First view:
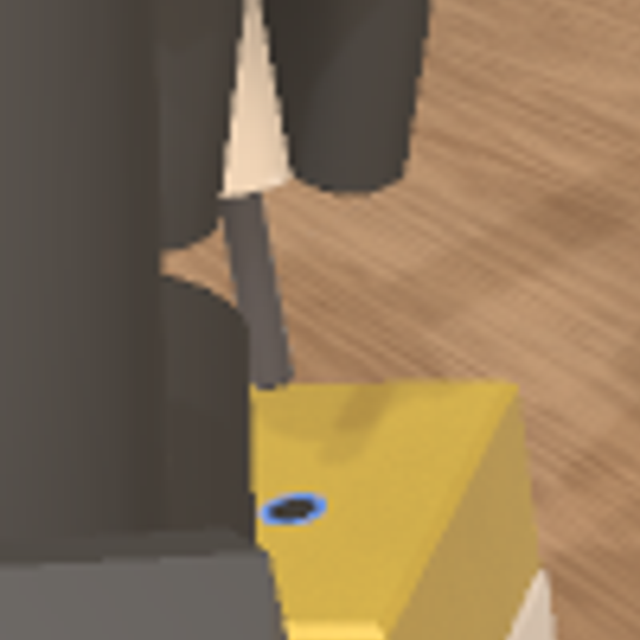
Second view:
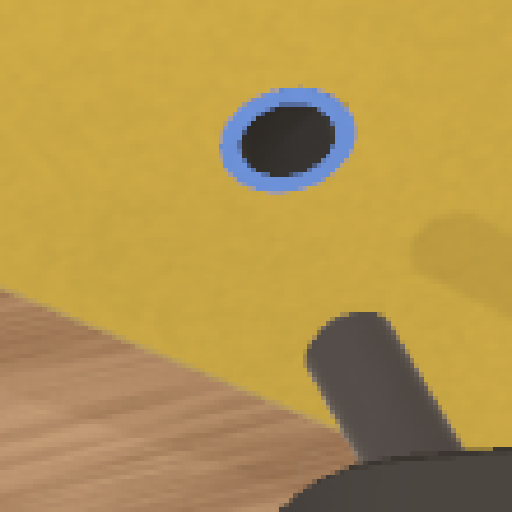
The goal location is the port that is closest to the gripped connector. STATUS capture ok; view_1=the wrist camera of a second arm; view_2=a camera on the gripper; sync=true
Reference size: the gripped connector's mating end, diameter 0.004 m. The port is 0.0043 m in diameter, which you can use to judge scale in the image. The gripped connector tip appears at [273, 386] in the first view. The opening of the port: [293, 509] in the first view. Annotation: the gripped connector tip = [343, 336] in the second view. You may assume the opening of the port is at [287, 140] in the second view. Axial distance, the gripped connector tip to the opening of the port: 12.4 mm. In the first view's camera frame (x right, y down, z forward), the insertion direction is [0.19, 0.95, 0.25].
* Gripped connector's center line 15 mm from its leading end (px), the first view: [243, 220]
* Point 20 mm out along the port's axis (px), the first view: [261, 307]
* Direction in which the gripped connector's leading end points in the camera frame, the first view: [0.19, 0.98, 0.03]
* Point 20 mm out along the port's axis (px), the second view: [381, 469]
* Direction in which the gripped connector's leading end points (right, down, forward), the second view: [-0.44, -0.72, 0.54]
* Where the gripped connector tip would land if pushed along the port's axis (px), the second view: [287, 140]
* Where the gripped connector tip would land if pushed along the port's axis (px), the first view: [293, 510]
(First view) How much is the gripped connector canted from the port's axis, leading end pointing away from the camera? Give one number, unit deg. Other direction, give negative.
-12
